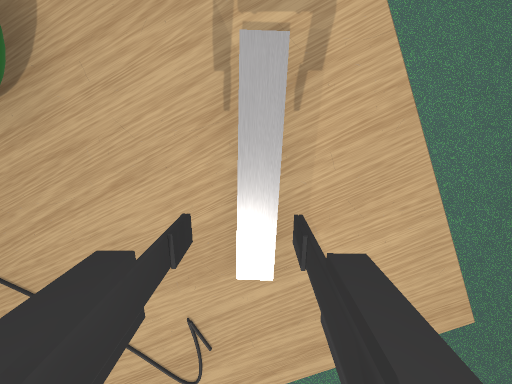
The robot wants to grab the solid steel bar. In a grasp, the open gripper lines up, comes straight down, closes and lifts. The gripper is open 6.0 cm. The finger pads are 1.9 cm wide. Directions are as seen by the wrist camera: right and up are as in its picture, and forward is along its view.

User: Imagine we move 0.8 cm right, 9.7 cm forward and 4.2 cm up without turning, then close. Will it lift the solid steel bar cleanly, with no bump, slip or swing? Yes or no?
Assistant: Yes

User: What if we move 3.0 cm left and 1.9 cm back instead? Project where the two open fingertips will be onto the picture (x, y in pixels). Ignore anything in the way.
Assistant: [121, 234] and [240, 235]

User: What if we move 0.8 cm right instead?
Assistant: [205, 227] and [306, 228]

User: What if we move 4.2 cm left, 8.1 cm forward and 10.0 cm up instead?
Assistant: [174, 111] and [235, 111]

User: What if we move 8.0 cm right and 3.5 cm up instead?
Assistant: [326, 168] and [429, 169]
